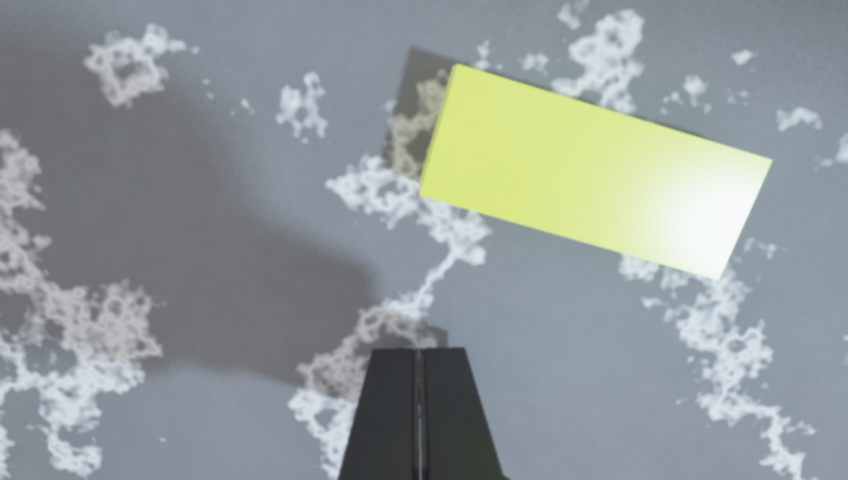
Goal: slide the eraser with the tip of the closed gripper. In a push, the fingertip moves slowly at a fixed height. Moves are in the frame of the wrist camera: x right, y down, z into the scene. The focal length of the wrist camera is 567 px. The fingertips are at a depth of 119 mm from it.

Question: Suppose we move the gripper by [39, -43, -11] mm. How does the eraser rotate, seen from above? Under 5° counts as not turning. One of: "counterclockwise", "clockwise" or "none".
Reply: counterclockwise

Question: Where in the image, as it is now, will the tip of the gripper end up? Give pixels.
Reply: [623, 177]
